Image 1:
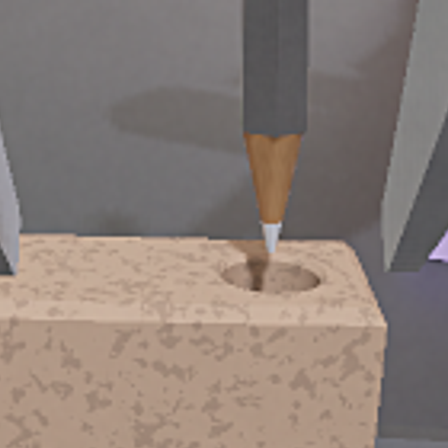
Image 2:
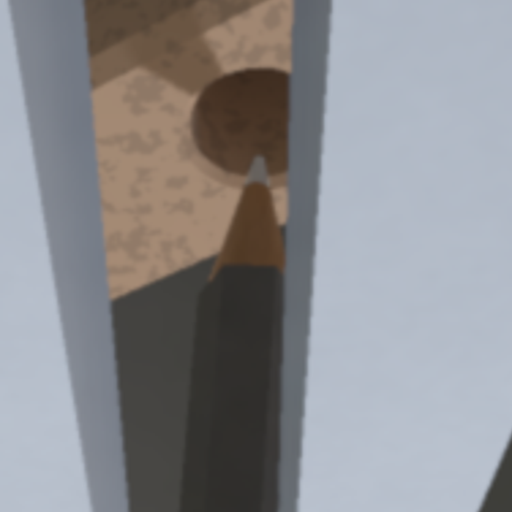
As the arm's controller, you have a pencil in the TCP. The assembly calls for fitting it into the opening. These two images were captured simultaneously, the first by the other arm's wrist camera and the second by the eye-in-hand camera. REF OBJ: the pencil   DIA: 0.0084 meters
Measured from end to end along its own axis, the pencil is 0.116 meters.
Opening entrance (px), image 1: (271, 272)
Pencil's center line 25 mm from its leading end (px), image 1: (274, 42)
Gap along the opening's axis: 2.8 mm
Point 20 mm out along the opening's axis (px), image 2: (258, 313)
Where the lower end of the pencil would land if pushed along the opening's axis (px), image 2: (259, 135)

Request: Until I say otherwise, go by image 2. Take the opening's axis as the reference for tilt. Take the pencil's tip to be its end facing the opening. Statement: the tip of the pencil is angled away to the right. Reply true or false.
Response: true

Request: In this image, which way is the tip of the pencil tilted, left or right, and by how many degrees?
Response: Right, 3 degrees
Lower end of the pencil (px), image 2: (259, 160)
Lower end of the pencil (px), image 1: (271, 251)
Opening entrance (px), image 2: (258, 131)

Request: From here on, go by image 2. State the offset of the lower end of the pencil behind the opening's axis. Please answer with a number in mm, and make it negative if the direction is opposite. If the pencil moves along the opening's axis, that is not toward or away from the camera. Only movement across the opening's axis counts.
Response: +0.5
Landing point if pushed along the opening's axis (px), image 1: (269, 273)
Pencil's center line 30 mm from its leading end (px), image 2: (239, 447)
